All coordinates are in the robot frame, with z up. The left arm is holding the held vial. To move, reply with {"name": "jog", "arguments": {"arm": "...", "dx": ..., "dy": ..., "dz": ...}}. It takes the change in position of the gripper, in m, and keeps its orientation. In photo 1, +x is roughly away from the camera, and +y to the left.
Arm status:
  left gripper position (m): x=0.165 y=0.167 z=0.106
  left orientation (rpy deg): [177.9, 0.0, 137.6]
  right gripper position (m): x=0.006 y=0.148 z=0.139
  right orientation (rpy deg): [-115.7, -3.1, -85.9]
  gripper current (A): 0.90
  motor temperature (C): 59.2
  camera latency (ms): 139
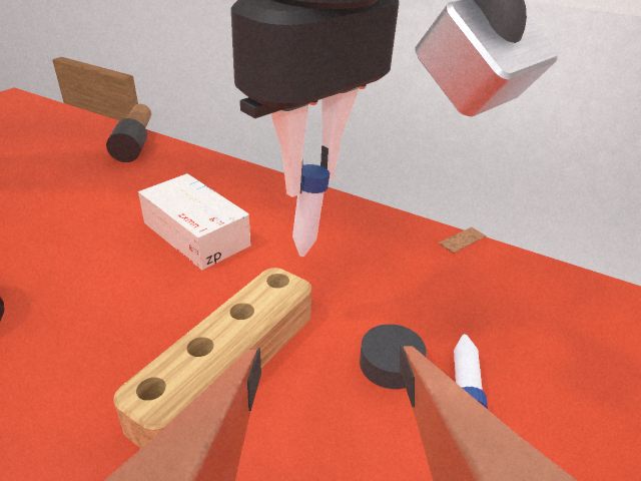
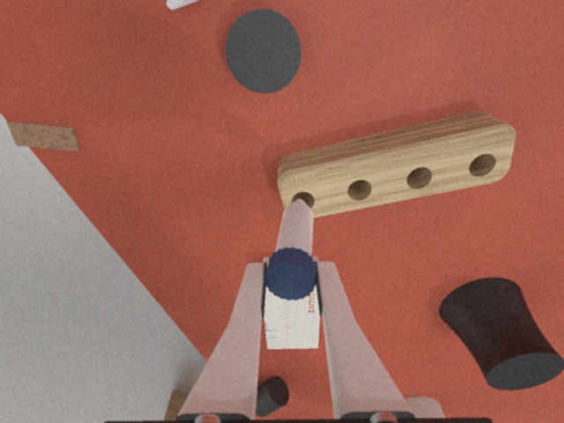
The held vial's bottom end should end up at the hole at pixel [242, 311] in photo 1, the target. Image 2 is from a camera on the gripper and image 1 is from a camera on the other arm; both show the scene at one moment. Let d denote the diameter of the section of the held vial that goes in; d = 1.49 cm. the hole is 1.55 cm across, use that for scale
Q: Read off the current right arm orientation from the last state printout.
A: [-115.7, -3.1, -85.9]
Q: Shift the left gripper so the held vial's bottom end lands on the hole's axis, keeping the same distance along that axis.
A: {"name": "jog", "arguments": {"arm": "left", "dx": -0.021, "dy": 0.036, "dz": 0.000}}
